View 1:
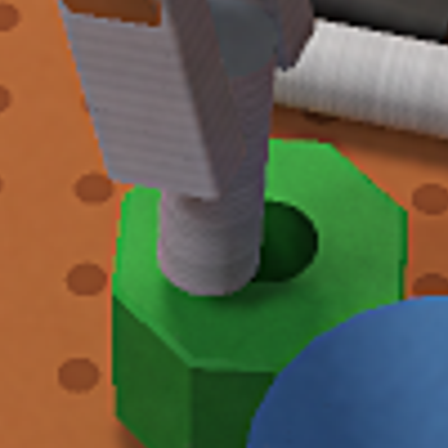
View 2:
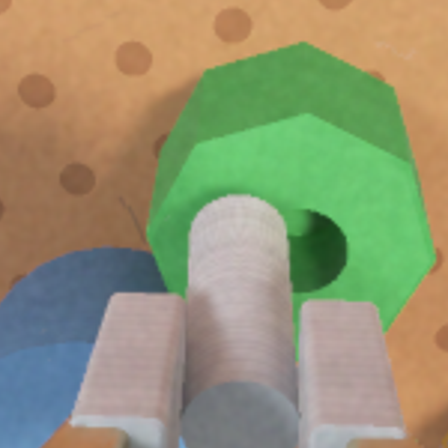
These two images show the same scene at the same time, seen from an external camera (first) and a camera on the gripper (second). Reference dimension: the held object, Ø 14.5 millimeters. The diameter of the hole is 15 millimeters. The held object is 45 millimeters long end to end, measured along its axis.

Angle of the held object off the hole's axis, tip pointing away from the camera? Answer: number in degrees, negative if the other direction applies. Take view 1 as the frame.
-1

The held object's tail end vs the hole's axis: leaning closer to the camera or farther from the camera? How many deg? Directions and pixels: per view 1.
1° farther

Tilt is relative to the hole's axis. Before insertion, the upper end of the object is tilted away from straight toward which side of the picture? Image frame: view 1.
Right

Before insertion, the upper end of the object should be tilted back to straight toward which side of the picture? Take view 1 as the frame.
Left

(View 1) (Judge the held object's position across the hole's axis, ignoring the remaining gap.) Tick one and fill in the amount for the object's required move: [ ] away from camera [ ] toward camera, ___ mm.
Away from camera, 6.8 mm

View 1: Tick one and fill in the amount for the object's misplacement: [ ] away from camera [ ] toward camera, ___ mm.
Toward camera, 6.8 mm
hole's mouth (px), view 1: (266, 241)
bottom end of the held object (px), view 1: (208, 255)
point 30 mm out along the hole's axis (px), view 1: (270, 103)
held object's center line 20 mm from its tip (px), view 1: (214, 161)
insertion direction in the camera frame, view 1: [-0.02, 0.76, 0.65]
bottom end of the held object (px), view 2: (238, 237)
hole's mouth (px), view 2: (299, 251)
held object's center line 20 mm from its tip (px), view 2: (239, 312)
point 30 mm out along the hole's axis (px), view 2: (303, 362)
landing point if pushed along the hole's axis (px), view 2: (239, 220)
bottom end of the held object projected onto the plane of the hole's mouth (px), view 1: (208, 278)

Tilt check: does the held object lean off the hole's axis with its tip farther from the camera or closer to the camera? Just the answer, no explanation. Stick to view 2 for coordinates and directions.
closer

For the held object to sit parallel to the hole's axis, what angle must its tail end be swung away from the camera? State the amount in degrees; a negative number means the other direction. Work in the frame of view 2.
-2
